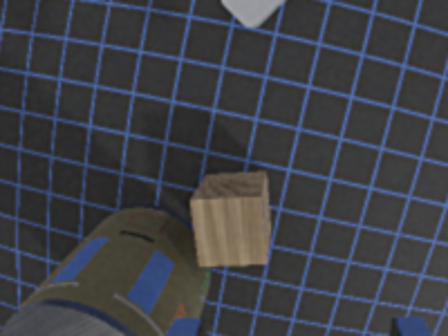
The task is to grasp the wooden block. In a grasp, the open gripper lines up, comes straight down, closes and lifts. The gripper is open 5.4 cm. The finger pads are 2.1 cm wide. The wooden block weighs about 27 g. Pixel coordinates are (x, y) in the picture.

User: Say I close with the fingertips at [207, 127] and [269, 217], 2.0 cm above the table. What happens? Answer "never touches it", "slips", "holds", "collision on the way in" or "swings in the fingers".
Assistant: collision on the way in
